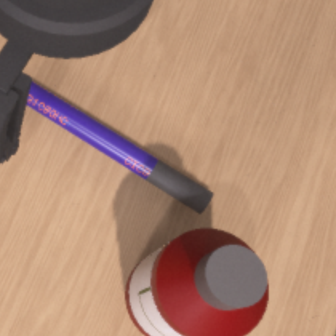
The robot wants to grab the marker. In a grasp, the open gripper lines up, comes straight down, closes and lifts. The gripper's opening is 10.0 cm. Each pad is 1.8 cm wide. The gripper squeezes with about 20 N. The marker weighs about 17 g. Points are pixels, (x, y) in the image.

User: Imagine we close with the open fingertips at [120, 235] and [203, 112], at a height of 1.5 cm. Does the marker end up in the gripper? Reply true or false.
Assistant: false
